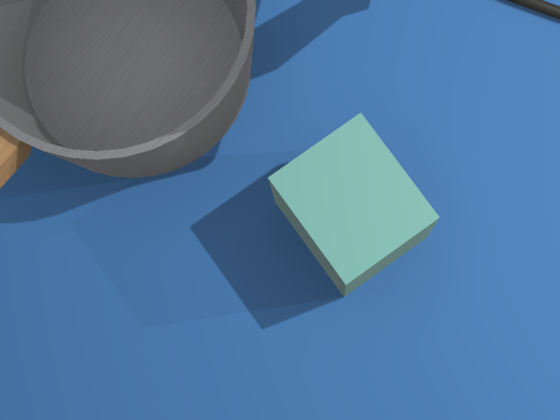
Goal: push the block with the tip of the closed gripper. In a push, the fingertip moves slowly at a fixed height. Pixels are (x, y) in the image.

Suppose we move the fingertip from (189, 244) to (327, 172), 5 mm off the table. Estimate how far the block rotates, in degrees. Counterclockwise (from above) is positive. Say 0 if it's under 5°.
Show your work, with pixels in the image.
In the image, it goes mostly right.
The center of mass is at (352, 209). Projected to the push's height, it's at (351, 218).
The push's line passes above the center of mass.
Pushing right, above the center of mass, turns it clockwise.
Answer: -38
